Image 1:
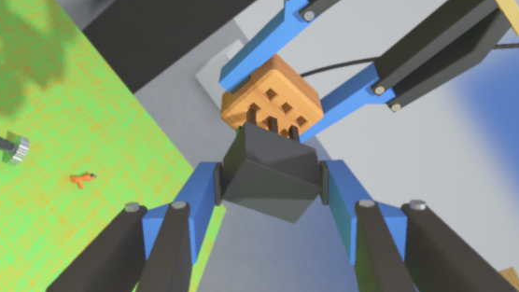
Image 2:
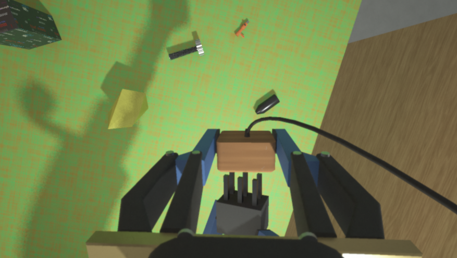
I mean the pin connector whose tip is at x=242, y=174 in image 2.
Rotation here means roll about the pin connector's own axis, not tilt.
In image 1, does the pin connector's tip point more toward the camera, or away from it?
Away
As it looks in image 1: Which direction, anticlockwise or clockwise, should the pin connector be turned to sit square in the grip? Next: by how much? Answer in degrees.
29° anticlockwise
